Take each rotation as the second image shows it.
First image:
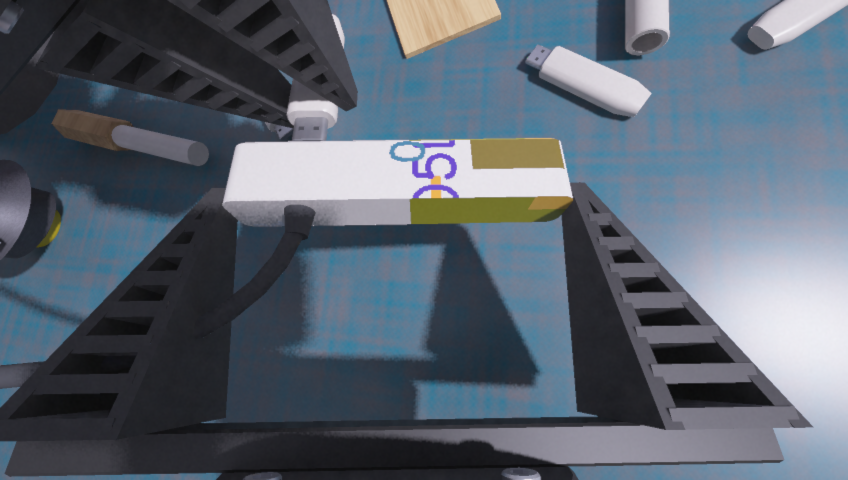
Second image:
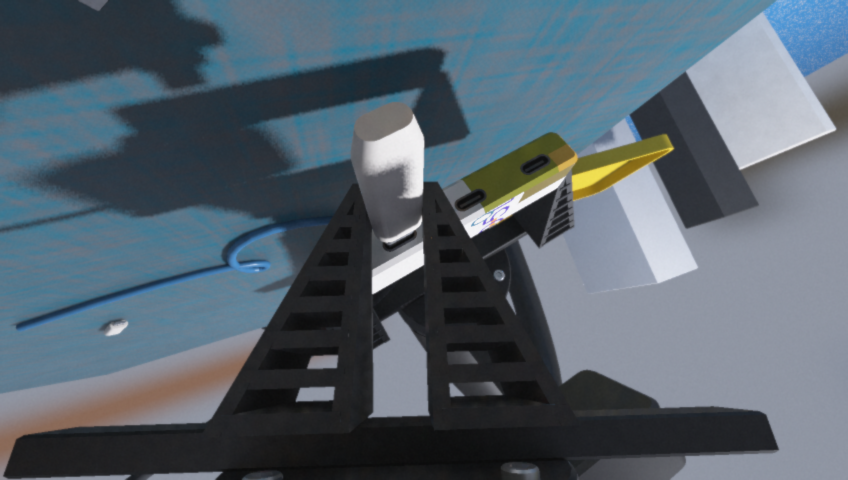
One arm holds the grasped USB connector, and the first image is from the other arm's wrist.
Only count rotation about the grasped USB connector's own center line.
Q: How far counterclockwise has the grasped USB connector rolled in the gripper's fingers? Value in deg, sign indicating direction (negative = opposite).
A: +29.3
